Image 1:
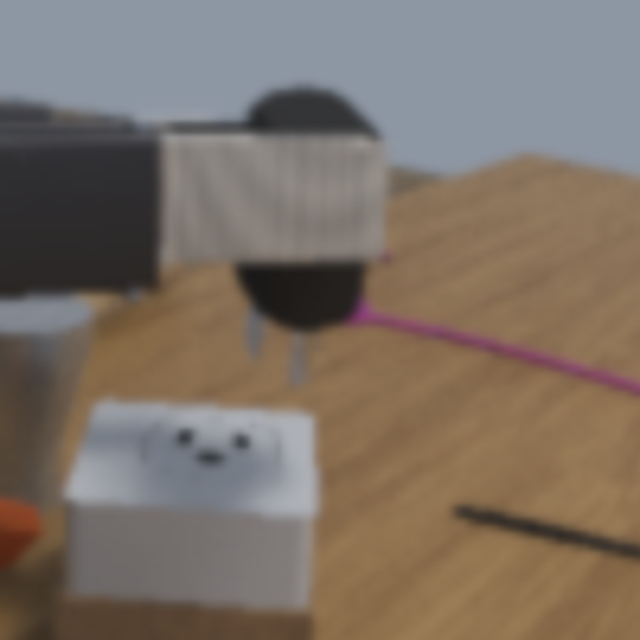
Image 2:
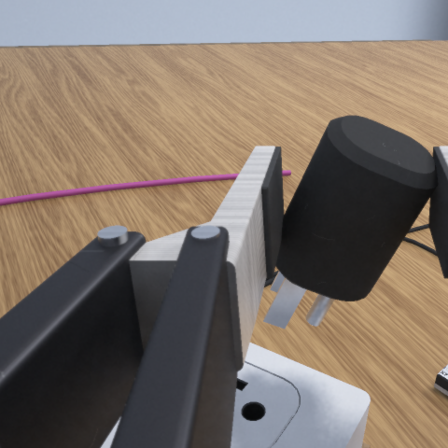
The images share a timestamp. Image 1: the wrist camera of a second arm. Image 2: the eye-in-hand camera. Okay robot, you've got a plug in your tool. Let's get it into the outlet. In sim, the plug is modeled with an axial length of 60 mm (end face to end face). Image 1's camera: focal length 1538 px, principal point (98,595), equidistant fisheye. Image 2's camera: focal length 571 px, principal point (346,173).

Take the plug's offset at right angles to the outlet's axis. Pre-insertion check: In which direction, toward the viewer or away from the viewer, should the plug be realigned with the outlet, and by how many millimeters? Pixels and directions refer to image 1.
Away from the viewer, 7.8 mm
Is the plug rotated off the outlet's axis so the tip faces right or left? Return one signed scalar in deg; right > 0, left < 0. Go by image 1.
-1
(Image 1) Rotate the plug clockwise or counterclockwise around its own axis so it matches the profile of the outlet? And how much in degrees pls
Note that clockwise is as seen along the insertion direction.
24° clockwise
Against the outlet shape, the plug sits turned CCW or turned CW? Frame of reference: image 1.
CCW
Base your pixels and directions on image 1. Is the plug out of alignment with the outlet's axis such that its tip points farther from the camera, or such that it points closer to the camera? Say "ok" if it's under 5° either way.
farther
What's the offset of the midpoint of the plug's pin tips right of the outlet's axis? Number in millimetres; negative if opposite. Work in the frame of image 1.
15.9
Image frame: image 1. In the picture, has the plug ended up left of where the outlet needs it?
No
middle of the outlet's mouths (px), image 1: (212,447)
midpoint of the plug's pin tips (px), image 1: (289,363)
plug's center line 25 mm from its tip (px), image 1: (300,268)
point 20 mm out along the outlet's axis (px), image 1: (216,363)
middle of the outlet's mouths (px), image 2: (235,402)
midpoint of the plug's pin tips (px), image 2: (293,313)
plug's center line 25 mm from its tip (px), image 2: (328,250)
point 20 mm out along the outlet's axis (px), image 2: (238,347)
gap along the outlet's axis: 23.8 mm
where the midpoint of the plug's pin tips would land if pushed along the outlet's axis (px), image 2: (287,377)
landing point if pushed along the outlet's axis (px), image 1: (282,465)
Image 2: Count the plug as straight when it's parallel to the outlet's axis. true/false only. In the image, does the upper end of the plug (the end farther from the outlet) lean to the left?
false
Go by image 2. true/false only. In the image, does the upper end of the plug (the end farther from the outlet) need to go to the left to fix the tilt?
true
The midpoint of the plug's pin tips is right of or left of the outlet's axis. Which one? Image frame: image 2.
right
